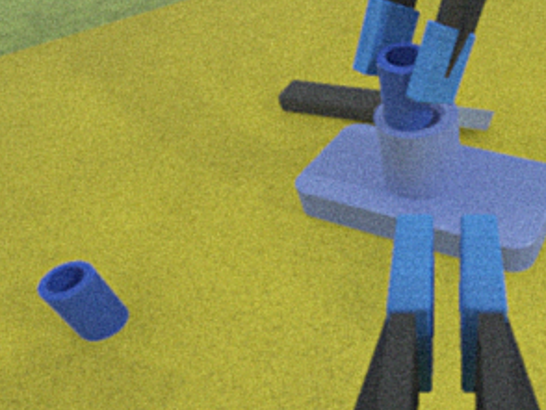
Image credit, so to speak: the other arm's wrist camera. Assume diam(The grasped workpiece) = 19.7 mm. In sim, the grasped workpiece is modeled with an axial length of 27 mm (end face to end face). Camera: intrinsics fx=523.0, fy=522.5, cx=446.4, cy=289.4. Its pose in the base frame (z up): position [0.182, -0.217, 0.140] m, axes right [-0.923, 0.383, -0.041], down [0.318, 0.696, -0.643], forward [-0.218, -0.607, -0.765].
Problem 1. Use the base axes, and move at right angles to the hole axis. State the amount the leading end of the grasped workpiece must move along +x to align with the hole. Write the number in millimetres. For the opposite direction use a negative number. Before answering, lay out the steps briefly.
Move right ≈ 3.6 mm, along [-0.96, 0.29, 0.00]
Move to the far side ≈ 3.4 mm, along [-0.29, -0.96, 0.00]
x: 3.6 × -0.96 + 3.4 × -0.29 = -4.4 mm
Final answer: -4.4

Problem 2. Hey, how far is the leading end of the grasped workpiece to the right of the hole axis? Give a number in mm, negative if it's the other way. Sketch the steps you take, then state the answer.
Bottom at [407, 116], hole at [416, 113]
Gap along the axis ≈ 1.3 mm
Pushed straight in, it lands at [407, 118]
Its miss has a component of 8.7 px left
Scale that way ≈ 2.41 px/mm
Offset = 8.7 / 2.41 = 3.6 mm
Final answer: -3.6

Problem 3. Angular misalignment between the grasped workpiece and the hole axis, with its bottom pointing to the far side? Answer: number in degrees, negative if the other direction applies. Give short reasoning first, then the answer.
If it were straight, the grasped workpiece would be seen about 59° from end-on
It's seen about 52° from end-on
Its rear end leans 59 - 52 = 7° to the near side, so its bottom points to the far side
Final answer: 7

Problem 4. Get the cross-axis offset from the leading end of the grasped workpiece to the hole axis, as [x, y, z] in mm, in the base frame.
[-4.4, -2.2, 0.0]

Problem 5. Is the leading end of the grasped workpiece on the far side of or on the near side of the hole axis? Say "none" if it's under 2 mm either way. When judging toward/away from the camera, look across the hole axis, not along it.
near side

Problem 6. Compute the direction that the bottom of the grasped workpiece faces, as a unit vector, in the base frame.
[0.00, -0.12, -0.99]

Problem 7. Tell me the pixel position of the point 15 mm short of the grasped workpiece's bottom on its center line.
[405, 83]

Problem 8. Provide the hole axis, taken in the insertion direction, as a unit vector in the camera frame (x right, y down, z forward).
[0.04, 0.64, 0.76]

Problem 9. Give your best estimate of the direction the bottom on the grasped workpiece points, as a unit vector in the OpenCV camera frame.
[0.00, 0.56, 0.83]

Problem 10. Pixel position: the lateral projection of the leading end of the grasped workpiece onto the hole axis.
[415, 110]

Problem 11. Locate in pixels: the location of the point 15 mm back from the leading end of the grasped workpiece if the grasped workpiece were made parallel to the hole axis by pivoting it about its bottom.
[403, 81]
